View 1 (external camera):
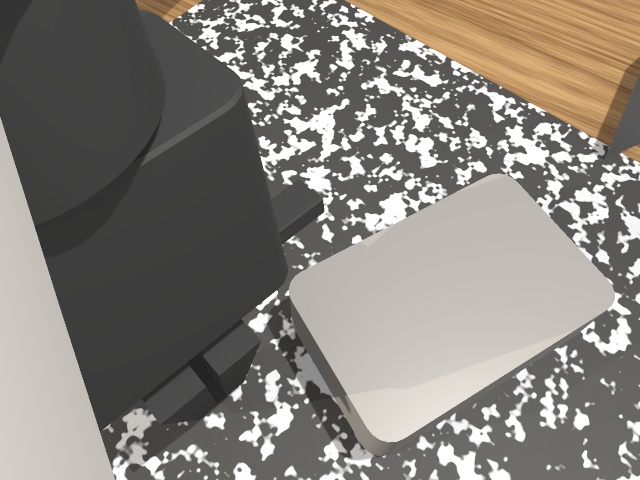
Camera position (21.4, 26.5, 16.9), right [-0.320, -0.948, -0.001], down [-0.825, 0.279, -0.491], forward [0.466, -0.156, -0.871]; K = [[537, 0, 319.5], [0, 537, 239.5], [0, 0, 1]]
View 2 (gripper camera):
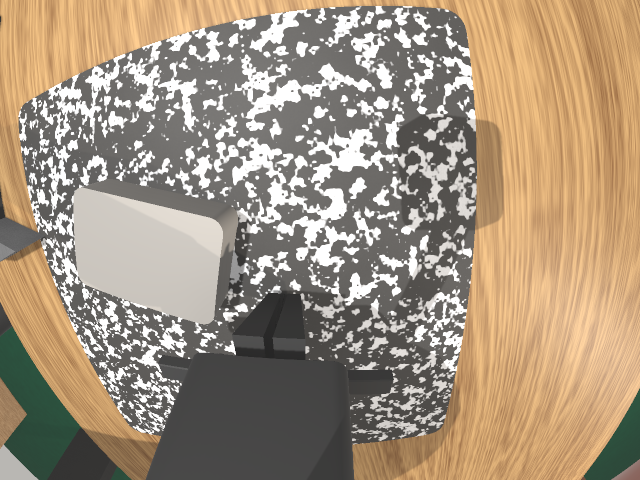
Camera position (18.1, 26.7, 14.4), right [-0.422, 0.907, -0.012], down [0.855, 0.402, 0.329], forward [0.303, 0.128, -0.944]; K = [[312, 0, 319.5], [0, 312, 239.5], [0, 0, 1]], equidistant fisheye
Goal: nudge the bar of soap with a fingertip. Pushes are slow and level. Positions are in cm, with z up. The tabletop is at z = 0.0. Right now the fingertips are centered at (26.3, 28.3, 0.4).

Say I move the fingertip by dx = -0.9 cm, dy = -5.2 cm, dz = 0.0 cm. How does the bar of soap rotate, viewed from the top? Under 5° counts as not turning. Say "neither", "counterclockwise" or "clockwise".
counterclockwise

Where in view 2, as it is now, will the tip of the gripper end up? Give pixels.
(197, 244)

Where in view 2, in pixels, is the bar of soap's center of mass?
(149, 247)

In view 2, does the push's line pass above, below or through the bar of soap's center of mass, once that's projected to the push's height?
Above it
